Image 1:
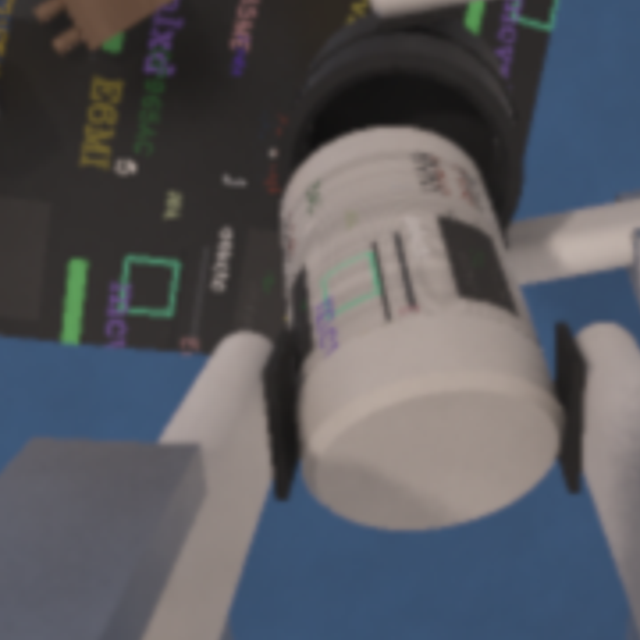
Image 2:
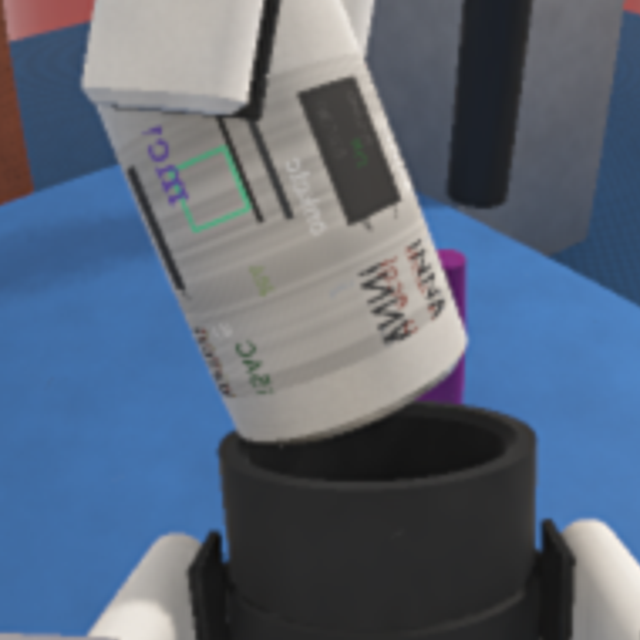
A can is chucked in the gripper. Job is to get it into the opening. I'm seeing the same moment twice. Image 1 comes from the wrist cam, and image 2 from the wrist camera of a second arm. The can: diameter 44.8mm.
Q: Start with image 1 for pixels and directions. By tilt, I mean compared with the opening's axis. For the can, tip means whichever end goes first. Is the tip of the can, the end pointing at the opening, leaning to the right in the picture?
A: No
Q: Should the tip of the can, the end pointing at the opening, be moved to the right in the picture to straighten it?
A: Yes
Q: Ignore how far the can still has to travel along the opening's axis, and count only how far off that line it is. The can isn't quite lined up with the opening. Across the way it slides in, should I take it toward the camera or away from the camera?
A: toward
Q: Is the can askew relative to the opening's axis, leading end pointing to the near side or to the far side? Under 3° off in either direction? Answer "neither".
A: near side
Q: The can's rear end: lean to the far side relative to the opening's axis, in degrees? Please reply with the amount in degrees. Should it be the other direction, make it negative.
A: 16
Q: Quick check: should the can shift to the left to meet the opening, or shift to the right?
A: It should shift to the right.
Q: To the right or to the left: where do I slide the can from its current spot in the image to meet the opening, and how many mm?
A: To the right, 3 mm
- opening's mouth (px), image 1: x=399, y=174
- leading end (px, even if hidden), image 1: x=382, y=207
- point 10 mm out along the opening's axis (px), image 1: x=398, y=190
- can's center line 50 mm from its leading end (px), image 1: x=419, y=381
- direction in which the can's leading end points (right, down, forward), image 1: [-0.18, -0.64, 0.75]
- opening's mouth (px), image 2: x=377, y=436
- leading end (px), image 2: x=353, y=388
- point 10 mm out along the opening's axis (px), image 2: x=375, y=381
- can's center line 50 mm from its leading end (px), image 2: x=248, y=129
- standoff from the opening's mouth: 8 mm
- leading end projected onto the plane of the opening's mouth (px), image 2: x=355, y=430
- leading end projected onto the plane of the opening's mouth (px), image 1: x=384, y=194
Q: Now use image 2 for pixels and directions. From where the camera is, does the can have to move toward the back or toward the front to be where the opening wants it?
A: front
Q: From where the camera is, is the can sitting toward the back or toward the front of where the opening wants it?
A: back
